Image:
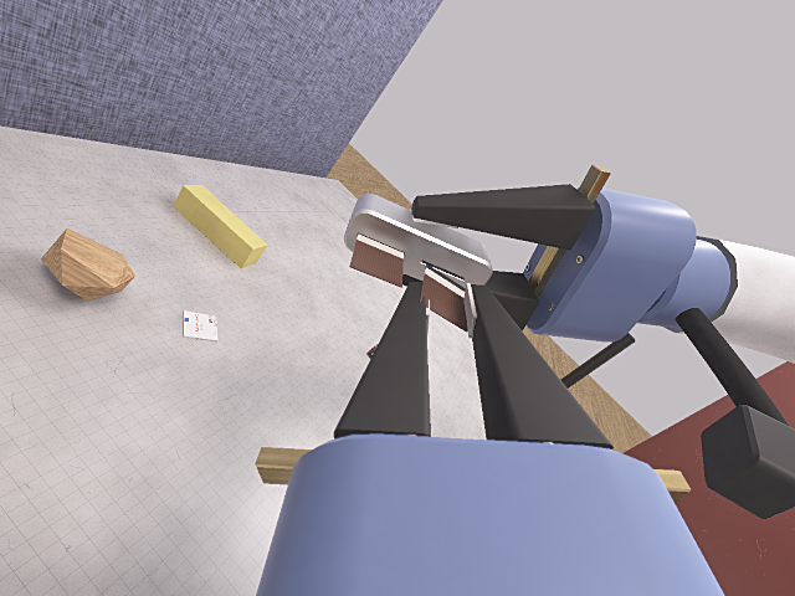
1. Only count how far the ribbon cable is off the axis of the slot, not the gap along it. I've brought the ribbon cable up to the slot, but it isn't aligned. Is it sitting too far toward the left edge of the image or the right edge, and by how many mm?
The right edge, 1.2 mm

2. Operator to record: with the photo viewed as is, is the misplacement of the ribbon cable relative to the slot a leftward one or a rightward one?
Rightward

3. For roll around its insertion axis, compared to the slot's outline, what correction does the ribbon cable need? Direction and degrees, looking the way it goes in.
Counterclockwise 7°

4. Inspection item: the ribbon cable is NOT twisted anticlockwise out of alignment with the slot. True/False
True

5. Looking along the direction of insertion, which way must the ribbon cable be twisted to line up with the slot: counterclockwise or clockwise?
counterclockwise

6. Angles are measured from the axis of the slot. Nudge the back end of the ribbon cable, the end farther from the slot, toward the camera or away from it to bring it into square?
Away from it

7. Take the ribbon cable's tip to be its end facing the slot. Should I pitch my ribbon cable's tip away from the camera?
No.

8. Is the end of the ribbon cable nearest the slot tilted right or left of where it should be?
right

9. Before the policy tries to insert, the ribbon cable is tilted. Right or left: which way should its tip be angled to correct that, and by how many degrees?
Left, 6 degrees

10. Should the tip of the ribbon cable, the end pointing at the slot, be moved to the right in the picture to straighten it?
No

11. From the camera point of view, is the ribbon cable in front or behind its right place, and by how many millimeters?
In front, 1.8 mm

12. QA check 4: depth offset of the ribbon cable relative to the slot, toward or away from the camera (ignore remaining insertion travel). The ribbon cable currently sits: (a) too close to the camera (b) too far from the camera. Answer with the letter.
a

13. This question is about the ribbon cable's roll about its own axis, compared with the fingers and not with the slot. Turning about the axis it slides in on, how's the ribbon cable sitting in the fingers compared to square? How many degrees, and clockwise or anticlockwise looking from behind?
31 degrees clockwise

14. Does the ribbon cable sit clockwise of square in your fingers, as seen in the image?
Yes

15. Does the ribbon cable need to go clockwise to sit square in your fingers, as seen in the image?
No
